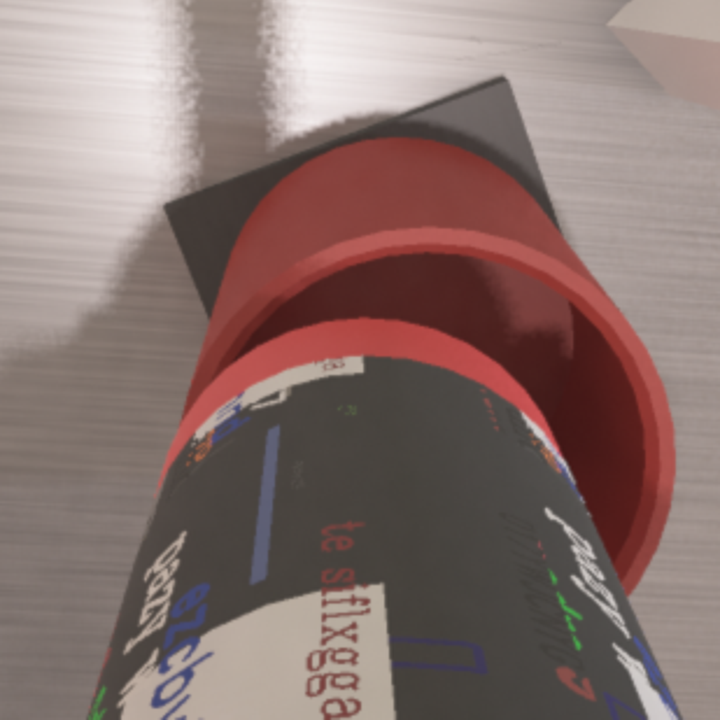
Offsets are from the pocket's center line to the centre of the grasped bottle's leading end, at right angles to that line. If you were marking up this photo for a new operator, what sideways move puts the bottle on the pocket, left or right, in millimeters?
Right, 11.0 mm
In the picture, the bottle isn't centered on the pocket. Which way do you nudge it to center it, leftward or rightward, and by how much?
Rightward, 11.0 mm
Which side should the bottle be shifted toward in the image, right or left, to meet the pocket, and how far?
Right, 11.0 mm
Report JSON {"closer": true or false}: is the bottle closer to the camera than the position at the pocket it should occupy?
{"closer": false}
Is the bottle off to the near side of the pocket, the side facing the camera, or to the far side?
far
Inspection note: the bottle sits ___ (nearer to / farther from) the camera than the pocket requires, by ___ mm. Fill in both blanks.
Farther from, 2.0 mm
